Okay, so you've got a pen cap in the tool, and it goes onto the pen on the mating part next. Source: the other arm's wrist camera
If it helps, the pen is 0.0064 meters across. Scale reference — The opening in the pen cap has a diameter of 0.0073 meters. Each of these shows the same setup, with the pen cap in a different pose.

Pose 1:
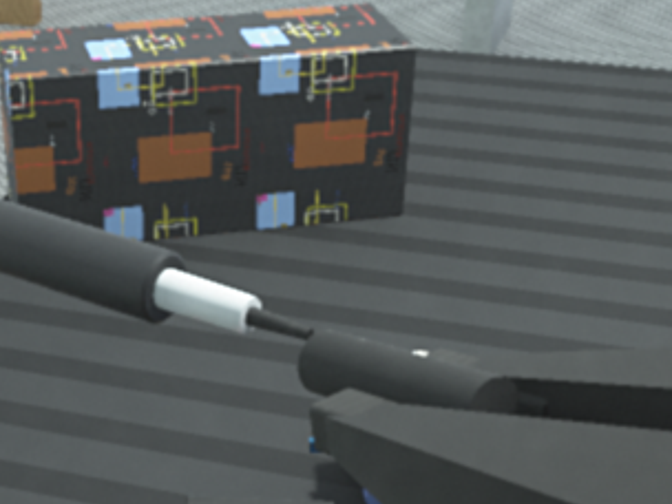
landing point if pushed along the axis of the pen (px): x=311, y=358

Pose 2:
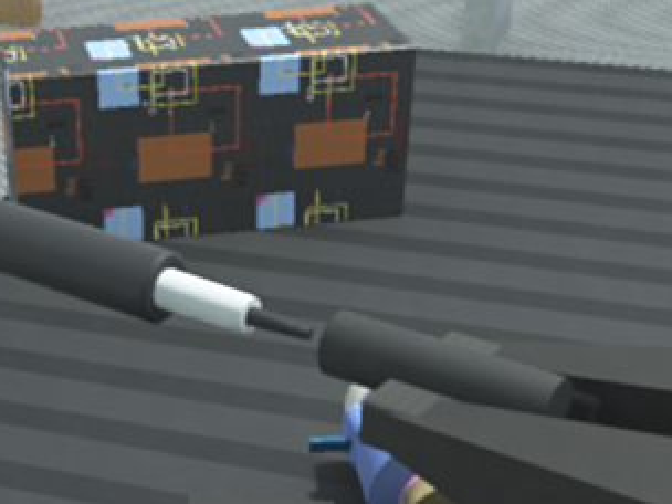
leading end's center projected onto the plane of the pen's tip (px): x=310, y=334

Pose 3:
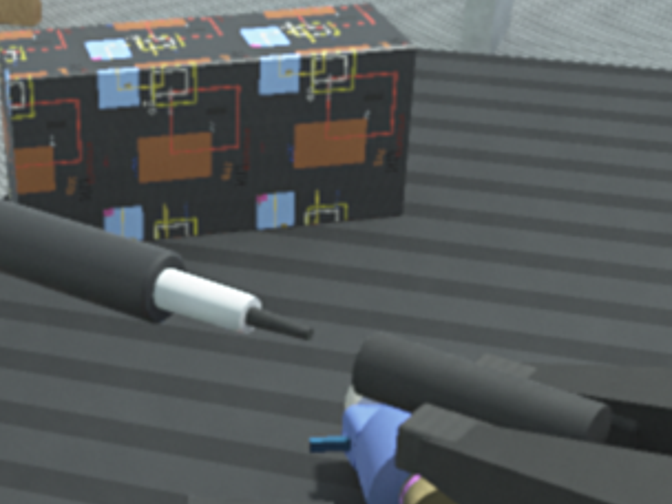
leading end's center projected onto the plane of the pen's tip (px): x=309, y=344

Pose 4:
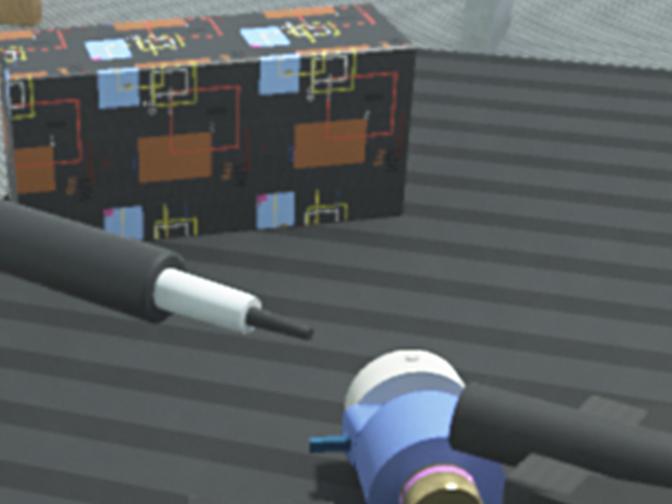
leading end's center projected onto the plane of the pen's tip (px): x=299, y=362

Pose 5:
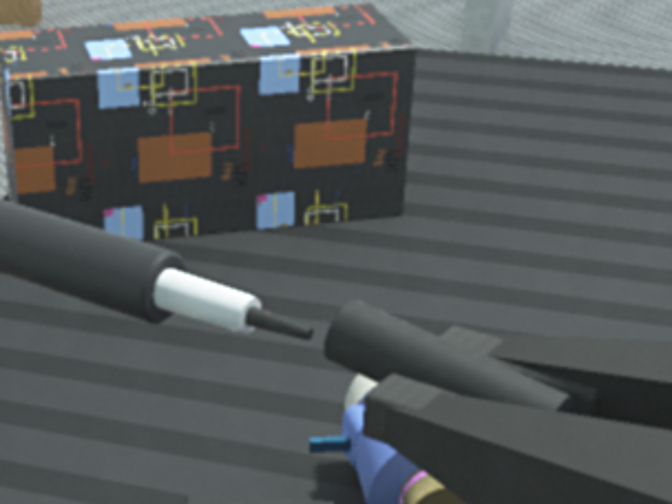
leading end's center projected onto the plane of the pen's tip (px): x=324, y=324

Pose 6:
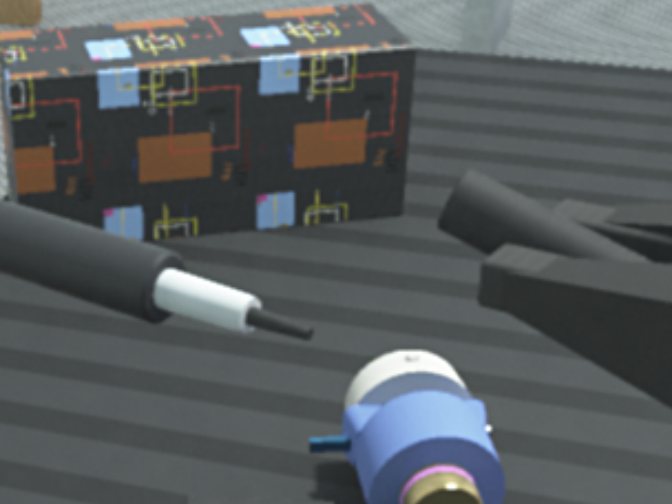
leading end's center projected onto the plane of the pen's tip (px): x=395, y=183
